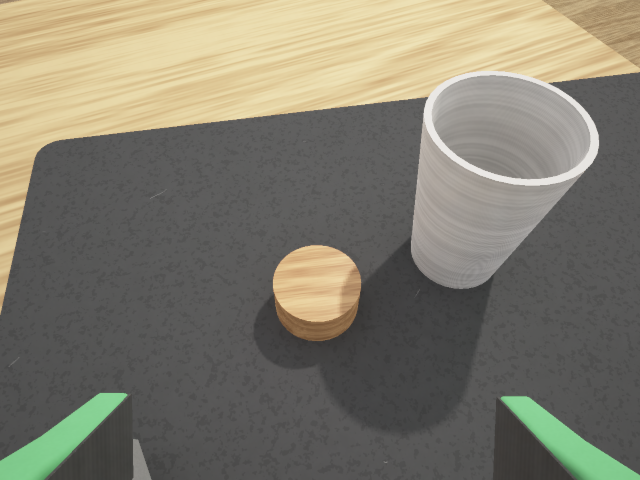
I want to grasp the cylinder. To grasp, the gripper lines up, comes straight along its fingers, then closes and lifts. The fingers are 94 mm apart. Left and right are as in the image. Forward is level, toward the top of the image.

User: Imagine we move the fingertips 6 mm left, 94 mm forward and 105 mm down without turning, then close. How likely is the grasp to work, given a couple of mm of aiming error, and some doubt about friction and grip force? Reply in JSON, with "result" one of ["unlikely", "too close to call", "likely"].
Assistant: {"result": "likely"}
